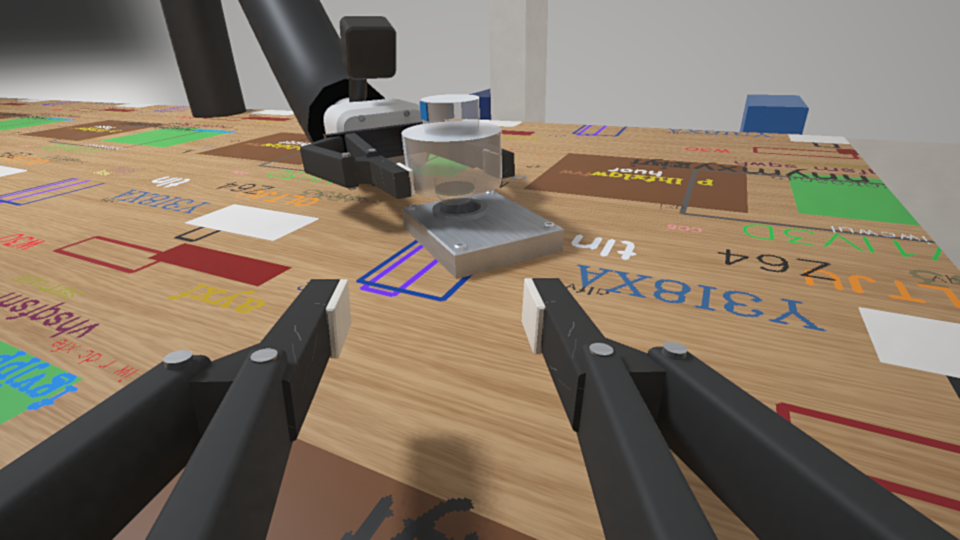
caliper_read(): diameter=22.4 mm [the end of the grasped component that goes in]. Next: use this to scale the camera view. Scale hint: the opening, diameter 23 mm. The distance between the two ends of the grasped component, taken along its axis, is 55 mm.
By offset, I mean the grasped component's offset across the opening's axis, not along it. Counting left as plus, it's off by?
2.2 mm
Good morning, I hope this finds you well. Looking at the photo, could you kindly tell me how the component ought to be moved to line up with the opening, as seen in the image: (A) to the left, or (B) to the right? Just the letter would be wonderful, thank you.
B
